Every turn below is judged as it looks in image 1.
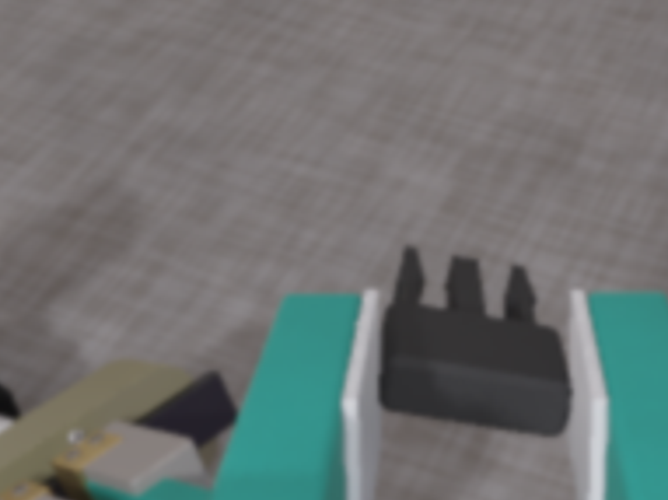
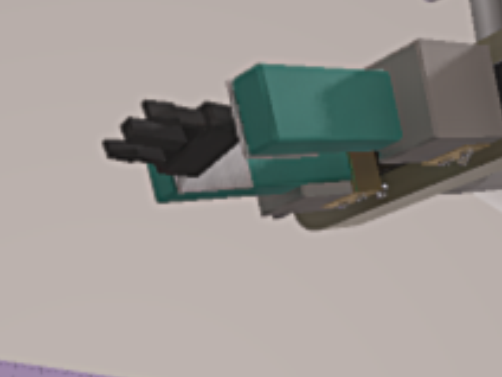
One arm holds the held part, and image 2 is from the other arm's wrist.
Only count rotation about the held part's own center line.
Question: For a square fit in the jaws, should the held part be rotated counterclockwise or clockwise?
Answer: Counterclockwise
